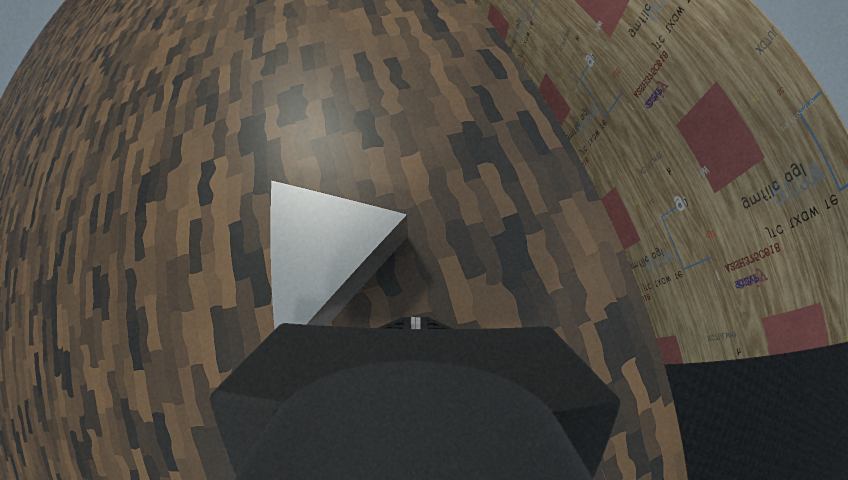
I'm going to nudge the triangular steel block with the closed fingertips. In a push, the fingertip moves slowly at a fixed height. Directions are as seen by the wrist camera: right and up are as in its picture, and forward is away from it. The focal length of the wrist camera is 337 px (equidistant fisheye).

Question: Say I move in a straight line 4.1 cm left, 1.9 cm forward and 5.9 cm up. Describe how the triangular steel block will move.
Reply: It slides, and turns counterclockwise by about 40° (seen from above).
